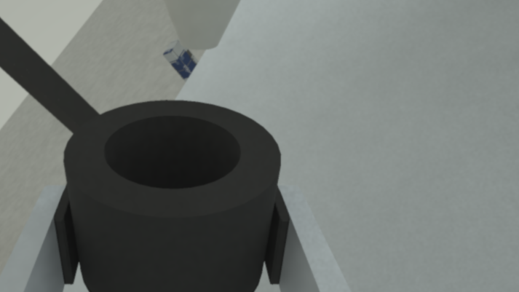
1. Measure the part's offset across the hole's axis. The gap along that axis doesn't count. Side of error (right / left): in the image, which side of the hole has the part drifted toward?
Right

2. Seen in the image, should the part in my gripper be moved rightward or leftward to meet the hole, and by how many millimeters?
Leftward, 4 mm

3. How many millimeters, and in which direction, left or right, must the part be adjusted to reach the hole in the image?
4 mm, left

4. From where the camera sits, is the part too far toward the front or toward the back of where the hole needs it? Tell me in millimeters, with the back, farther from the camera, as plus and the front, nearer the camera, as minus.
-8 mm

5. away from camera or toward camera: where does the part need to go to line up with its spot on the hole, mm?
away from camera, 8 mm
